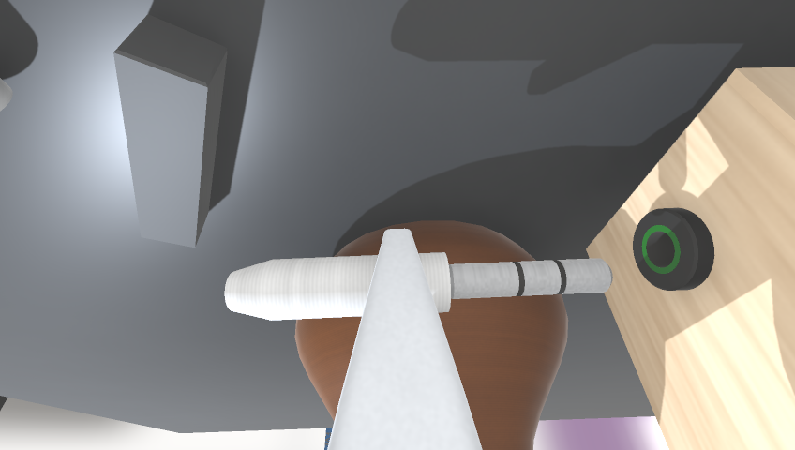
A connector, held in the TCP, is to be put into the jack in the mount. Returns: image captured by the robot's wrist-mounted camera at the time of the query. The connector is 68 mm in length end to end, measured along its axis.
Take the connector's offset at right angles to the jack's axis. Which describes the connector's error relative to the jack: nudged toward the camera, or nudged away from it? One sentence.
It's nudged away from the camera.

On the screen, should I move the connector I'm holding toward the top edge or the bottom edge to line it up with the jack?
top
